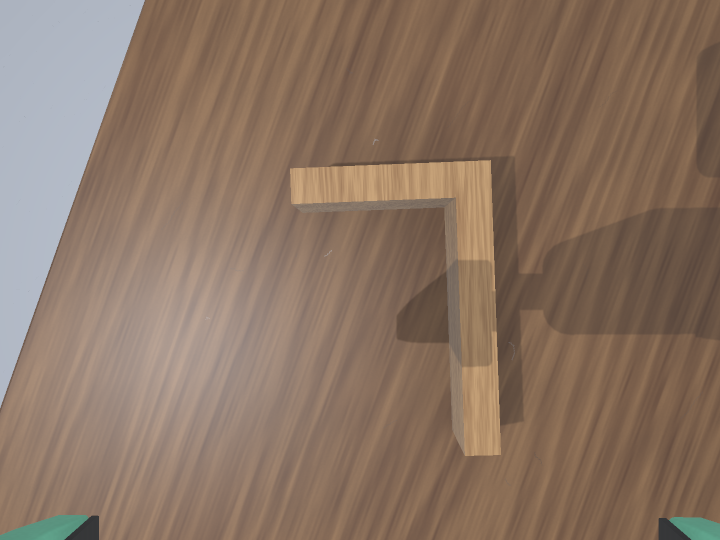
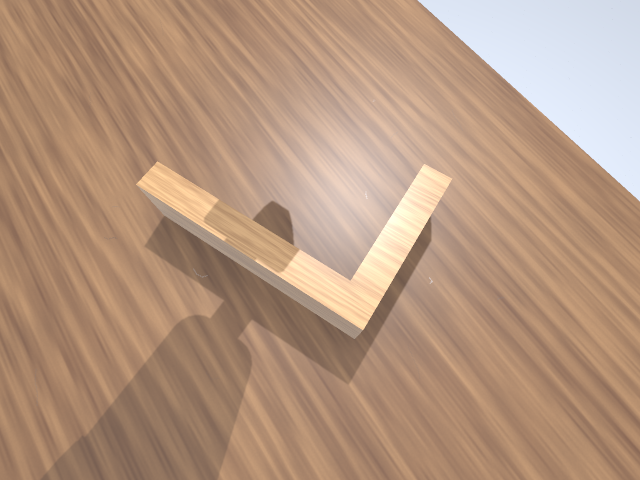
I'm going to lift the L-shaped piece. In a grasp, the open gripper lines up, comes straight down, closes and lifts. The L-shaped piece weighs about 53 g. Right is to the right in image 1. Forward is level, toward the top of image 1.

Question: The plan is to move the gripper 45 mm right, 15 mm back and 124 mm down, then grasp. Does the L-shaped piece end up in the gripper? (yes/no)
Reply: yes

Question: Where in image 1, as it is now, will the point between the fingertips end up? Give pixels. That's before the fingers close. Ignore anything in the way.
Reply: (480, 422)

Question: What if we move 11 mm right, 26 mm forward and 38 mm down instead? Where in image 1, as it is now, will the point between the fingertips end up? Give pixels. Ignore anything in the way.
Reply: (417, 361)
